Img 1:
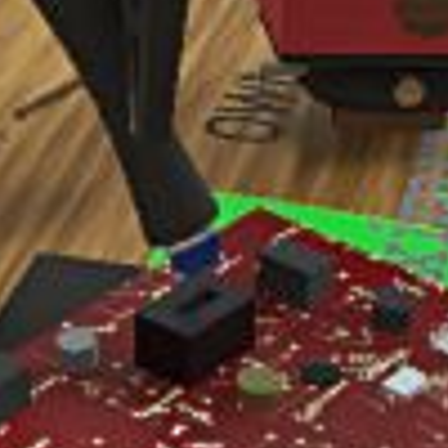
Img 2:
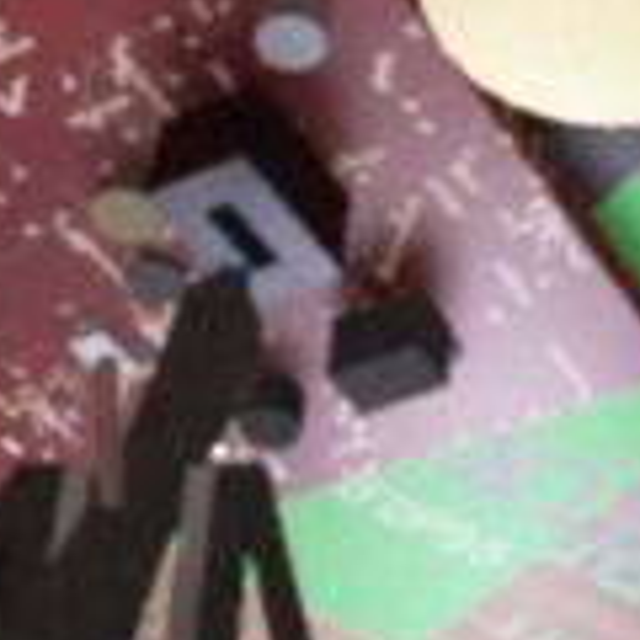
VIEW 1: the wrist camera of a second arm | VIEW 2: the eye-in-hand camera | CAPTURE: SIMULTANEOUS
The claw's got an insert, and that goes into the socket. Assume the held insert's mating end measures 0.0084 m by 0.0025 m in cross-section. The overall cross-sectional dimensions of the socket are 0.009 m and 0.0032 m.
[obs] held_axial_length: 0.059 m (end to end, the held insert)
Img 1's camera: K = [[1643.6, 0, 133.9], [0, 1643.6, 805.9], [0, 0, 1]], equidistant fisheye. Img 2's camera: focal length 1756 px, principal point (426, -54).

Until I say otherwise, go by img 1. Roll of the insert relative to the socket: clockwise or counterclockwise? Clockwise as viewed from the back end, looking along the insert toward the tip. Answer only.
clockwise
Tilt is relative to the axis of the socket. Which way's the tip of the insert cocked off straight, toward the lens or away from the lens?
Away
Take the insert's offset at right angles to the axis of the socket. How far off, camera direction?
0.9 mm too far from the camera.
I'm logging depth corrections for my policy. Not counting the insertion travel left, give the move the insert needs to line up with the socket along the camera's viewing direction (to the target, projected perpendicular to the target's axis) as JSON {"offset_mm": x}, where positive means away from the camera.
{"offset_mm": -0.9}
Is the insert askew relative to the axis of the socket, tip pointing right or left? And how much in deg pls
19° right
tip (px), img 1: (201, 267)
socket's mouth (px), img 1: (196, 302)
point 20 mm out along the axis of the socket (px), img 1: (199, 193)
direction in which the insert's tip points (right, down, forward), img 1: [0.33, 0.46, 0.82]
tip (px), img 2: (241, 292)
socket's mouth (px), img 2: (243, 237)
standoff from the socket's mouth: 6.0 mm
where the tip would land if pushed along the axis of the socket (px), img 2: (250, 244)
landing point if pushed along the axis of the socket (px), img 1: (200, 299)
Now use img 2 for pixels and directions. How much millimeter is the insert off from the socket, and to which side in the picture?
0.8 mm to the right
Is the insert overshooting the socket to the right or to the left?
right
